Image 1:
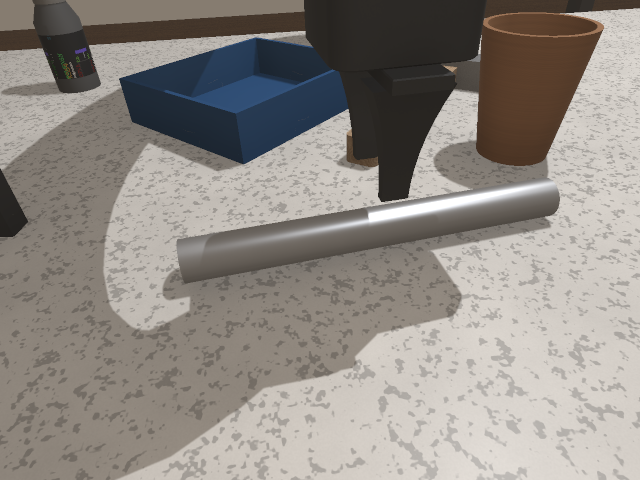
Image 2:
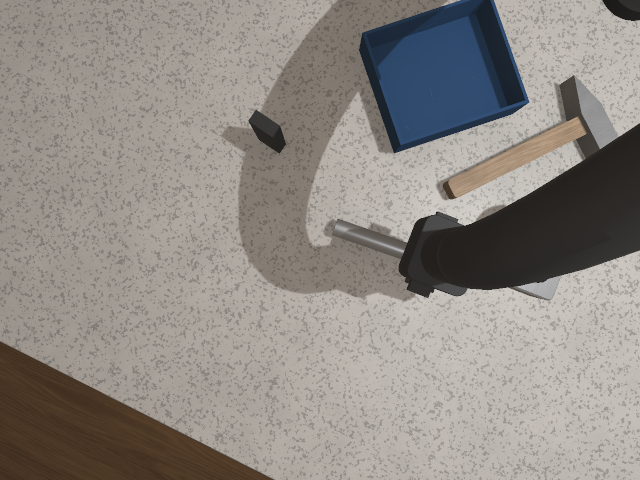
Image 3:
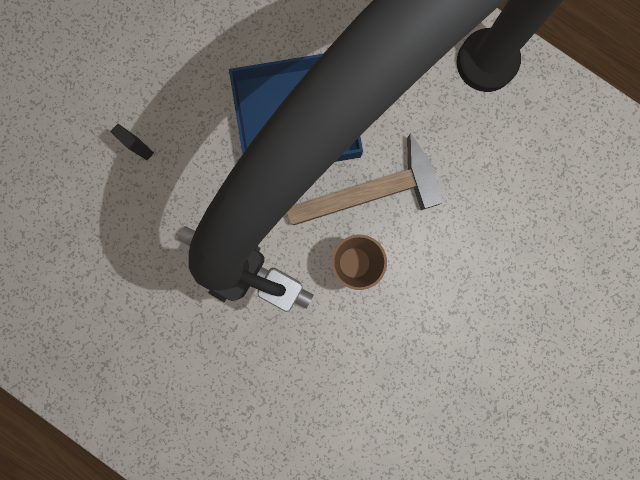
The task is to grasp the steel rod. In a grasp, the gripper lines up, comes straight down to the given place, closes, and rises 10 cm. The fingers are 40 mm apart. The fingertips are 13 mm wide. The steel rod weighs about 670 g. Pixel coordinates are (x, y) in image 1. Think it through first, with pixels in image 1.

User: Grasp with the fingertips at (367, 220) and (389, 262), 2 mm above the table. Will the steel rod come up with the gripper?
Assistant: Way in: clear.
The fingers overlap it by 21 mm from their tips.
Width at the pads: 22 mm
Once gripped, the pads press on it head-on.
Weight: about 670 g
Center of mass: (377, 226), 1 mm horizontally from the middle of where it's gripped
The pads can hold that.
Answer: Yes
